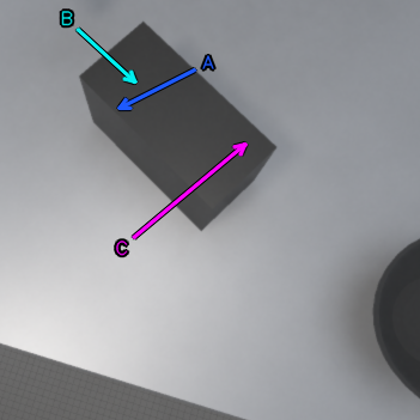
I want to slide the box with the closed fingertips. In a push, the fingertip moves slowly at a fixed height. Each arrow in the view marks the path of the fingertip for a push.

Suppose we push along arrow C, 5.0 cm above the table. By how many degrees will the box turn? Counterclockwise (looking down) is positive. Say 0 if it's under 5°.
59
